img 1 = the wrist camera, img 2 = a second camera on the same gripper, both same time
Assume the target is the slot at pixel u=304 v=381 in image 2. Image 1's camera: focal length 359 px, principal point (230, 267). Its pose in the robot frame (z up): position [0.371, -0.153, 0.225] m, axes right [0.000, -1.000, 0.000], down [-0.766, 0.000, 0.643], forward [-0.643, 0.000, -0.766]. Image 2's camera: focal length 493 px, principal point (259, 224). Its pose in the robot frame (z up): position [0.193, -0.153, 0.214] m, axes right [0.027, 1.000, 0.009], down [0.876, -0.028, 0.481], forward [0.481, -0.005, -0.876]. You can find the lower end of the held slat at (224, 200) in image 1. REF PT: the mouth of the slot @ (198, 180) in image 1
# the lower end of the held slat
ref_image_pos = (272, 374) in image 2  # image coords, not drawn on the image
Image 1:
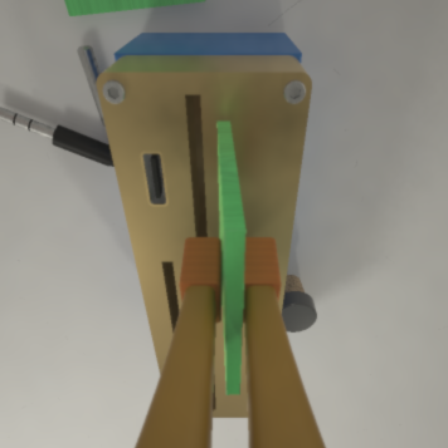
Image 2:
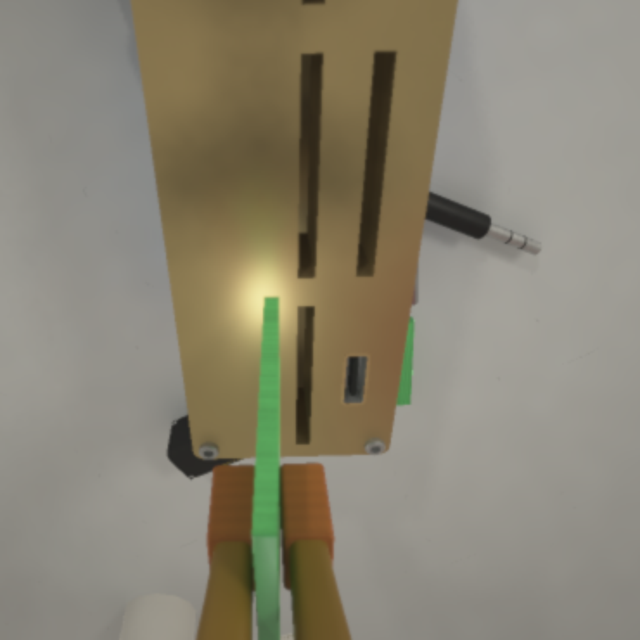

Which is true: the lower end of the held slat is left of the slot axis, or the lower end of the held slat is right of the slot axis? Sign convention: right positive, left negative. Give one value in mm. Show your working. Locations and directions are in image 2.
Leading end at (272, 374), slot at (304, 381)
Gap along the axis ≈ 3.3 mm
Pushed straight in, it lands at (272, 366)
Its miss has a component of 30.3 px left
Scale that way ≈ 3.24 px/mm
Offset = 30.3 / 3.24 = 9.4 mm
So: -9.4

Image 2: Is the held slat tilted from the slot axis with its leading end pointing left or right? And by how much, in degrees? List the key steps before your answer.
Leading end at (272, 374)
50 mm back along its center line: (269, 552)
If it were straight, that would be at (280, 552)
The difference has a component of 11.4 px left
At about 4.74 px/mm, that's 11.4 / 4.74 = 2.4 mm
Its rear end leans asin(2.4 / 50) = 3° that way, so its leading end points right
So: 3° right

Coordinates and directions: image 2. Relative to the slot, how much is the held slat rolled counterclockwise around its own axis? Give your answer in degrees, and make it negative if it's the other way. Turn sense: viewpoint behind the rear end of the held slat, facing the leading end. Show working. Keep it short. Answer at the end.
Across its leading end, its midline runs from (266, 374) to (279, 374)
Matched to the slot, that would run from (266, 374) to (279, 374)
So it's rolled about 0°
So: 0

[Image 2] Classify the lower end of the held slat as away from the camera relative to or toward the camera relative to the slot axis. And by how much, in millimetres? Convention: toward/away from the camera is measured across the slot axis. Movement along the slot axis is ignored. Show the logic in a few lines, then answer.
Image 2: leading end at (272, 374), slot at (304, 381)
Image 1: leading end at (224, 200), slot at (198, 180)
Let g be the gap along the axis, d the offset away from image 2's camera, and s the offset to the right in image 2
s ≈ -9.3 mm
In image 2 it looks -2.9 mm out along the axis: 0.73 g + 0.69 d + 0.03 s = -2.9
In image 1 it looks 5.7 mm out along the axis: 0.45 g - 0.86 d + 0.23 s = 5.7
Solving: g = 3.4 mm, d = -7.4 mm
So: 7.4 mm toward

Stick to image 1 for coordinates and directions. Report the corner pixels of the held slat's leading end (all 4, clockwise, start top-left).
(217, 121), (230, 120), (230, 260), (220, 261)

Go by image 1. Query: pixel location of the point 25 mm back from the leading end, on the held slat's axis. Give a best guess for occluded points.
(227, 239)

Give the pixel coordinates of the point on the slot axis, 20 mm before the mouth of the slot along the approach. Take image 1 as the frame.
(193, 207)

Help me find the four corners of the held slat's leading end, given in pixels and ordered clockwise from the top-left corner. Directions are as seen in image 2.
(263, 296), (279, 296), (280, 439), (267, 439)

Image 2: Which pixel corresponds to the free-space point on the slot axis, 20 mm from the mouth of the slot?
(310, 436)

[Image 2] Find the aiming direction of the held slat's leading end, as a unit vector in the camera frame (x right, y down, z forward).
[0.04, -0.48, 0.88]

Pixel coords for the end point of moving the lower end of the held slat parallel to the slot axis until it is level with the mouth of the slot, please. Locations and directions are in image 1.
(224, 196)
